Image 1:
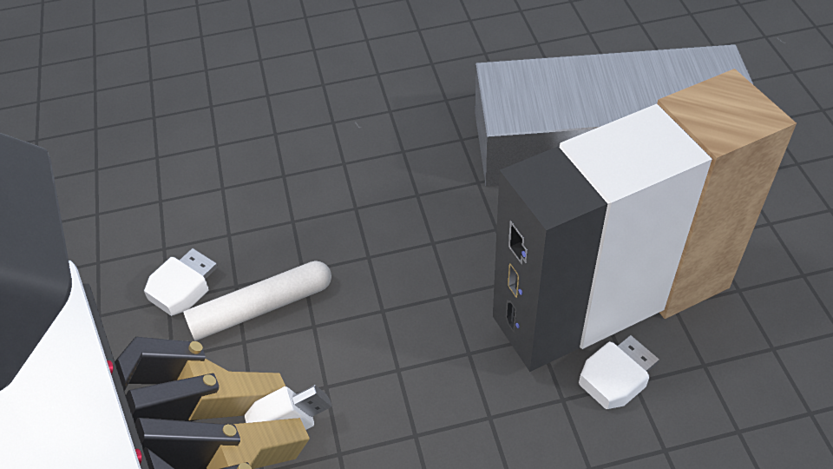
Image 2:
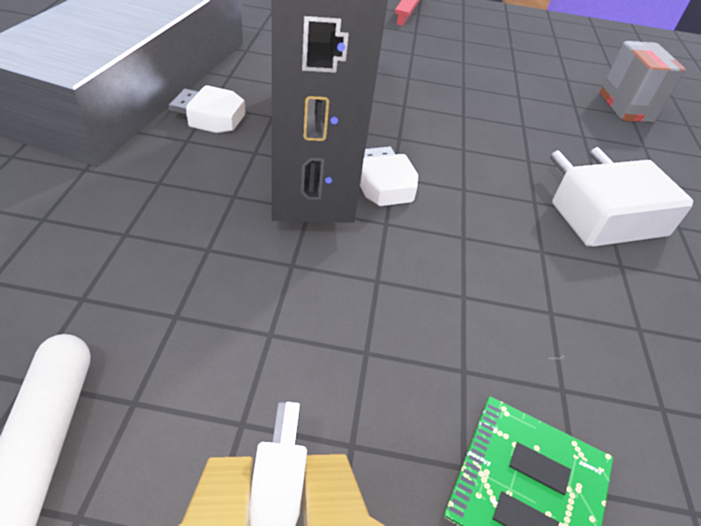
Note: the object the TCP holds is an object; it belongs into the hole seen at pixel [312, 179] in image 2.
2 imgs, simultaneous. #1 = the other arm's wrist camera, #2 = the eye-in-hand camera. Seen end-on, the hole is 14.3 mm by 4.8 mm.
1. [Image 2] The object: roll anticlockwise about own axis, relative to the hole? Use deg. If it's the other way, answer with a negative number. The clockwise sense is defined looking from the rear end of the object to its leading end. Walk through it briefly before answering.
Across its leading end, its midline runs from (279, 406) to (298, 408)
Matched to the hole, that would run from (279, 406) to (298, 408)
So it's rolled about 0°
=> 0

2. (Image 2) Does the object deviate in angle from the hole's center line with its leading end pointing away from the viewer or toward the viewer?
Toward

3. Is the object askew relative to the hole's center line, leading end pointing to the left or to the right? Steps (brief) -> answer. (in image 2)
Leading end at (288, 407)
20 mm back along its center line: (275, 503)
If it were straight, that would be at (288, 498)
The difference has a component of 13.7 px to the left
At about 4.89 px/mm, that's 13.7 / 4.89 = 2.8 mm
Its rear end leans asin(2.8 / 20) = 8° that way, so its leading end points to the right
=> Right
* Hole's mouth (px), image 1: (510, 314)
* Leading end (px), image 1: (322, 394)
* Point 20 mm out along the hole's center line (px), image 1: (462, 336)
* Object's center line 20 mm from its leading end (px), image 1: (273, 419)
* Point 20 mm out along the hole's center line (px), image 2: (313, 222)
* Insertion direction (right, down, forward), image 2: [-0.07, -0.73, 0.68]
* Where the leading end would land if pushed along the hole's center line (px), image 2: (289, 198)
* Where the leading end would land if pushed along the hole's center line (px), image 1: (500, 313)

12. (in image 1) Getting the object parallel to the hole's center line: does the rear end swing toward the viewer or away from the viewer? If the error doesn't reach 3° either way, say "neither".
Toward

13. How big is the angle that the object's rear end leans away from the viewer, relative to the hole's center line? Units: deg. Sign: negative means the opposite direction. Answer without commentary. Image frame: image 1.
20

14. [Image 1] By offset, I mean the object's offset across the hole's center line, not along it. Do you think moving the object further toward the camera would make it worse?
No

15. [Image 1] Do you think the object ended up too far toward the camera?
No
